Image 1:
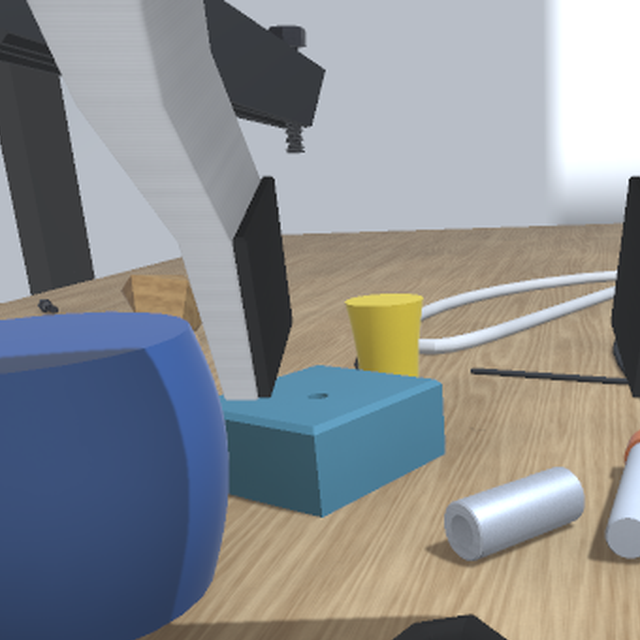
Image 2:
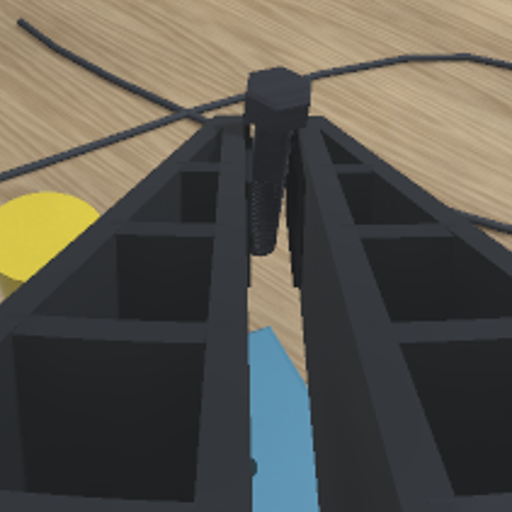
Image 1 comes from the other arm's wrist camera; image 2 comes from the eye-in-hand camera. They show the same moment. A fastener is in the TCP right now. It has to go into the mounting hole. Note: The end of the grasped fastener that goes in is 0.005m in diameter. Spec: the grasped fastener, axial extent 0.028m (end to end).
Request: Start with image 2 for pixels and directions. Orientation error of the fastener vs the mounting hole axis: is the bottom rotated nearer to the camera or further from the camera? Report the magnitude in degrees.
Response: Nearer, 1°
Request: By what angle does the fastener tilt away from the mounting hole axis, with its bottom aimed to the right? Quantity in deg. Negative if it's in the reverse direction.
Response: -3
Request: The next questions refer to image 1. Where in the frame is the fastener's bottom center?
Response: (295, 152)
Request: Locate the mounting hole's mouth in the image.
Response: (317, 396)
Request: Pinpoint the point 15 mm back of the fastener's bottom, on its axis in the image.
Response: (291, 87)
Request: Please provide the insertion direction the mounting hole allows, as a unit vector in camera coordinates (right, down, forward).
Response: [0.04, 0.95, 0.32]
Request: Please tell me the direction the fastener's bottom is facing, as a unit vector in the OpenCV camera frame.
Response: [0.01, 0.93, 0.36]
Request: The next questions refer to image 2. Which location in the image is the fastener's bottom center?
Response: (258, 244)
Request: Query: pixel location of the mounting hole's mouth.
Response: (241, 467)
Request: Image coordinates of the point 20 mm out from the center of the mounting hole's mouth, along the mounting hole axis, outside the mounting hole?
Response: (244, 411)
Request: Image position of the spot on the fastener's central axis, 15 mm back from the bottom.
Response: (268, 165)
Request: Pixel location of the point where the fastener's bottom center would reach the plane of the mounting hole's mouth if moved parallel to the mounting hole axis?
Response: (244, 466)
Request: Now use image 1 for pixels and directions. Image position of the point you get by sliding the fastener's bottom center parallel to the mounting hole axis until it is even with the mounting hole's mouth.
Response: (319, 396)
